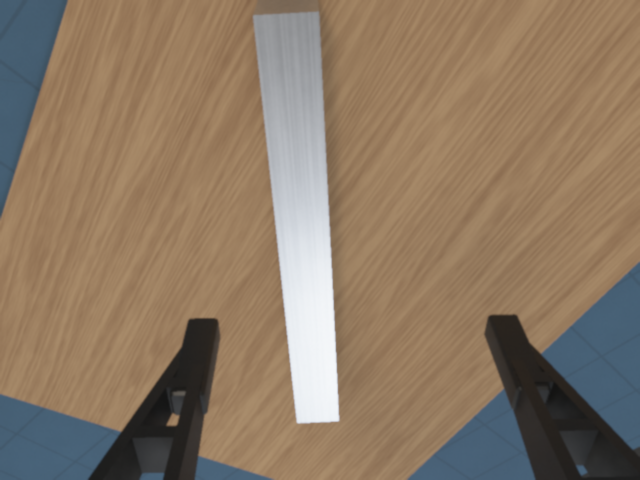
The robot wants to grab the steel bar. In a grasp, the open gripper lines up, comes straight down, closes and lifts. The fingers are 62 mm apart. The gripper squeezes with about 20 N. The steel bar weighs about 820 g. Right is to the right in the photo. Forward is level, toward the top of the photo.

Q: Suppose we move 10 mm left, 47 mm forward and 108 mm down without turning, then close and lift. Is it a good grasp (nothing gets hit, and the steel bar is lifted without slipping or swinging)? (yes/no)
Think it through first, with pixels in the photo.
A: Open fingertips: [216, 9] and [397, 8]
Their height above the table: 12 mm
Way in: clear.
The fingers overlap it by 12 mm from their tips.
Width at the pads: 20 mm
Once gripped, the pads press on it head-on.
Weight: about 820 g
Center of mass: [305, 248], 101 mm horizontally from the middle of where it's gripped
That's more twist than the pads can resist.
Answer: no

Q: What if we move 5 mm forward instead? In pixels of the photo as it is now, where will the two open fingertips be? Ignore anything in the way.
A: [217, 313] and [488, 309]

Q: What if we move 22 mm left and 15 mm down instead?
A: [141, 289] and [386, 286]
